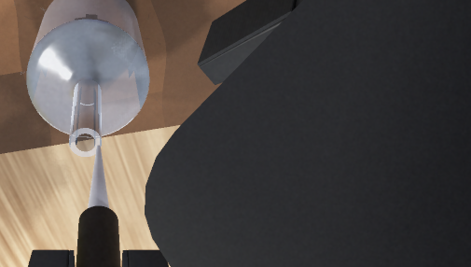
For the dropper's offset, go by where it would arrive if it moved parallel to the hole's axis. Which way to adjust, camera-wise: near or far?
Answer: Far.
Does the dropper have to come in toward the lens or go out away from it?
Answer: out
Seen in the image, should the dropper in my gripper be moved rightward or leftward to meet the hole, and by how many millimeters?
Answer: Leftward, 4.6 mm
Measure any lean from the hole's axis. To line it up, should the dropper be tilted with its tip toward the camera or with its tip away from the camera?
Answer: Tilt it 2° with its tip toward the camera.
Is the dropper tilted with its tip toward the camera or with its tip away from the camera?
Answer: It's tilted 2° with its tip away from the camera.
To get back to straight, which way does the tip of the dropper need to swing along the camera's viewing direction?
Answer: Toward the camera
